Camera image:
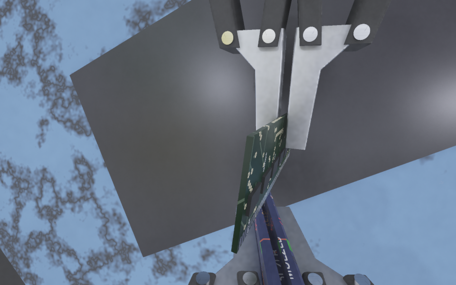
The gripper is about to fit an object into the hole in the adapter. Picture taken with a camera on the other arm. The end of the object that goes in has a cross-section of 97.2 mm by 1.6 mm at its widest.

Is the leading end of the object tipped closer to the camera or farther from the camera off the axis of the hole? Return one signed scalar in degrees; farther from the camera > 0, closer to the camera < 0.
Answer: -1.4
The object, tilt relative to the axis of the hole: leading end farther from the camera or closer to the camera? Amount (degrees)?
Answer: Closer, 1.4 degrees
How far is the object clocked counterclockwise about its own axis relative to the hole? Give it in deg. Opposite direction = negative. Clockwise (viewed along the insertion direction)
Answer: -23.3
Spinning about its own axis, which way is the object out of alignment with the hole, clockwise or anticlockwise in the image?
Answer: It's out clockwise.
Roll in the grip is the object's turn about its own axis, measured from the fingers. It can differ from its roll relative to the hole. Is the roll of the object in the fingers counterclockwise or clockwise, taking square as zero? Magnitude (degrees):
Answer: Clockwise, 6.4 degrees
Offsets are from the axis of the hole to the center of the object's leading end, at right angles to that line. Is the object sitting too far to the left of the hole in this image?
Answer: No
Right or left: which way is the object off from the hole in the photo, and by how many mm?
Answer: Right, 2.8 mm
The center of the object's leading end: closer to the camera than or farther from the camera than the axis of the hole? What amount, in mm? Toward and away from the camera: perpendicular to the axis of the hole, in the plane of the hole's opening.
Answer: Farther, 2.4 mm
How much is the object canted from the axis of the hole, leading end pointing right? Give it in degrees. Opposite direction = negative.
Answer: -5.2
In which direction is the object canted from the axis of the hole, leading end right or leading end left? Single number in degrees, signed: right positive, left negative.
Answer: -5.2
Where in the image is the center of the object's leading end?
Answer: (272, 183)
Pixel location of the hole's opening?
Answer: (264, 206)
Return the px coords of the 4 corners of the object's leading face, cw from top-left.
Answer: (286, 156), (288, 156), (239, 248), (234, 246)
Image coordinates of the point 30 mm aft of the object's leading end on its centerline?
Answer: (284, 120)
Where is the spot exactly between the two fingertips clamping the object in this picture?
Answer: (281, 141)
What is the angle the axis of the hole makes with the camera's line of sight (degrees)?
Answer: 57.8 degrees
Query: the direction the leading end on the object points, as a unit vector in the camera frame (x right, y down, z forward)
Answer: [-0.11, 0.96, 0.28]
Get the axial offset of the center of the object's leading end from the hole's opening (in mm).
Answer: 11.1 mm
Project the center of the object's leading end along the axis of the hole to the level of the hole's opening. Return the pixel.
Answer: (270, 204)
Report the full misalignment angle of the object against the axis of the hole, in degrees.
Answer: 5.4 degrees
